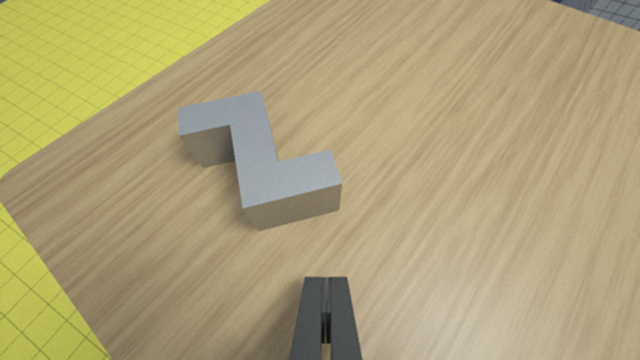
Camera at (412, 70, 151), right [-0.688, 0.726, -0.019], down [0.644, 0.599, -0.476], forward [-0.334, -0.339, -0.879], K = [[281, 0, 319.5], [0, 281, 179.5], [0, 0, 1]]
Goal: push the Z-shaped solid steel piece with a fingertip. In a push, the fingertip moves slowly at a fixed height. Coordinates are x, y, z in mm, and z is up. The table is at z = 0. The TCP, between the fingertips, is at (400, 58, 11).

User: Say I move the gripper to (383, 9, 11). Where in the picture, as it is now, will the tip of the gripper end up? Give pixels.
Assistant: (280, 201)

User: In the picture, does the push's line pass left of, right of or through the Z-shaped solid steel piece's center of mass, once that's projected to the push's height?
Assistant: Through it

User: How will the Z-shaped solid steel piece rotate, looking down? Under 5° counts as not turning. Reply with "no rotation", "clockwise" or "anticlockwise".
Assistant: no rotation

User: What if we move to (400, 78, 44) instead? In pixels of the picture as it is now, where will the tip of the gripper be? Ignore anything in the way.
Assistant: (369, 322)

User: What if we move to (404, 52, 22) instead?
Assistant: (309, 286)
